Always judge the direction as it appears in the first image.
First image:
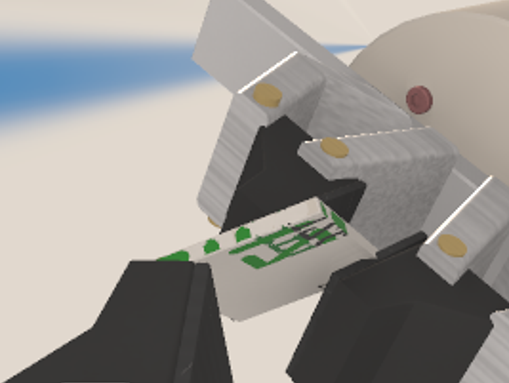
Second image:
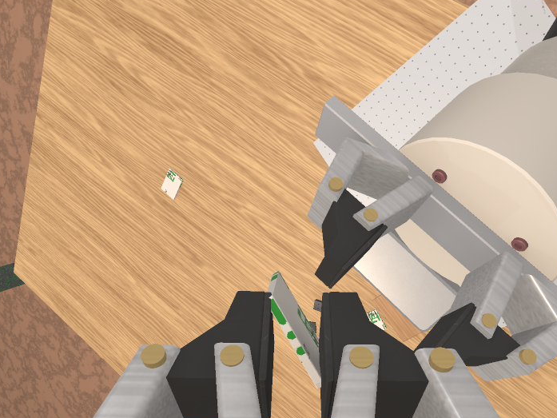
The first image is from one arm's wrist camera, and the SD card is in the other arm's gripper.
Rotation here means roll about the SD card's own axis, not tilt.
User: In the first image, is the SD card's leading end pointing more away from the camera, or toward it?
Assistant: Toward

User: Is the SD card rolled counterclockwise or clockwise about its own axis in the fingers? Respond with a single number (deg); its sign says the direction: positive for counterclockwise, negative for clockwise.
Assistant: -30
